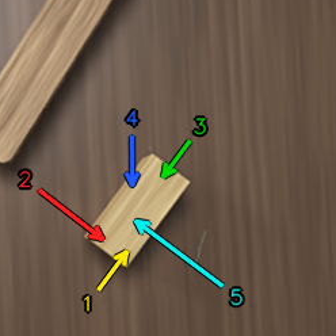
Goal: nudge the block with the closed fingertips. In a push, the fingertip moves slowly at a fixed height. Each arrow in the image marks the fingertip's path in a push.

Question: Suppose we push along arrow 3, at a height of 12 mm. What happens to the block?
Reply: It slides along with almost no turn.
